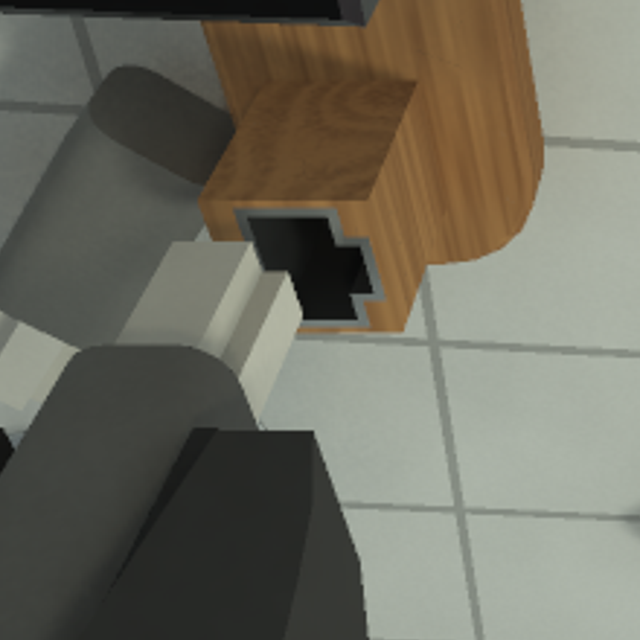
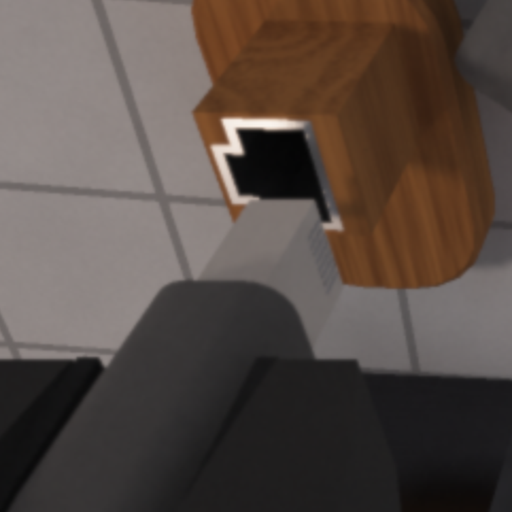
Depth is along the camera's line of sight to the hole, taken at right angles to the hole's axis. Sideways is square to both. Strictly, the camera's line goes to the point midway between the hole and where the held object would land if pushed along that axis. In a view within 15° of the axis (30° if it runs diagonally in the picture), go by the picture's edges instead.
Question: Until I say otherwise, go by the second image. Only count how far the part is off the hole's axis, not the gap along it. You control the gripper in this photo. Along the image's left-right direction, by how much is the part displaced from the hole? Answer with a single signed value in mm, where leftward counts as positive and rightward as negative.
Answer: -4.6 mm
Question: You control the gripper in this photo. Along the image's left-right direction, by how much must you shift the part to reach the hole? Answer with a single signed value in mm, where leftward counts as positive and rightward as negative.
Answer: +4.6 mm
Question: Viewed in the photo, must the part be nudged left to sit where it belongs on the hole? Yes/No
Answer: Yes
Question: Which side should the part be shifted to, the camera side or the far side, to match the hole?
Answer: The camera side, 0.7 mm.
